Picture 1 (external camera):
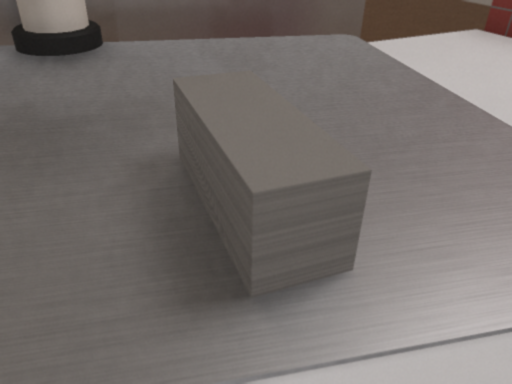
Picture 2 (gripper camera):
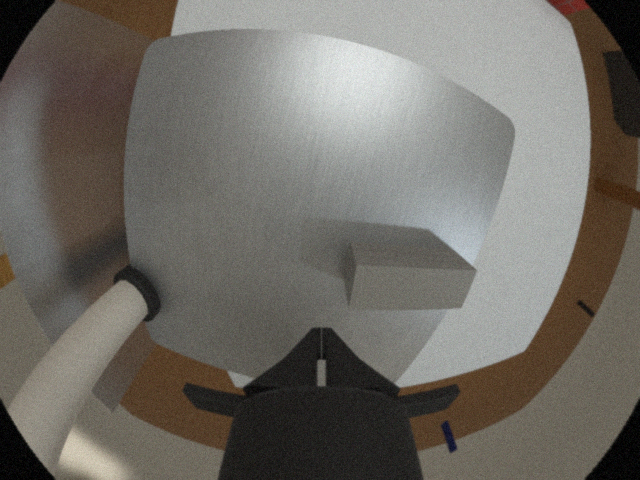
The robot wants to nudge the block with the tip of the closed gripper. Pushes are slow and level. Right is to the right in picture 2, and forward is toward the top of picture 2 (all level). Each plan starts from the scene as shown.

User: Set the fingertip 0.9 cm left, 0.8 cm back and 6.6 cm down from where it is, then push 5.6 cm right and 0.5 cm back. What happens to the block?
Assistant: It slides along with almost no turn.

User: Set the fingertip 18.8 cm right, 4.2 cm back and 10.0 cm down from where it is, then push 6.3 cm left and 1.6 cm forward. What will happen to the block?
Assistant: It slides along with almost no turn.

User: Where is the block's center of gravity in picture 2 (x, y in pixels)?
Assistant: (409, 276)

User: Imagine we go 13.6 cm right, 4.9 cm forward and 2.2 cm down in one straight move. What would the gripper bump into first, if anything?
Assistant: Nothing
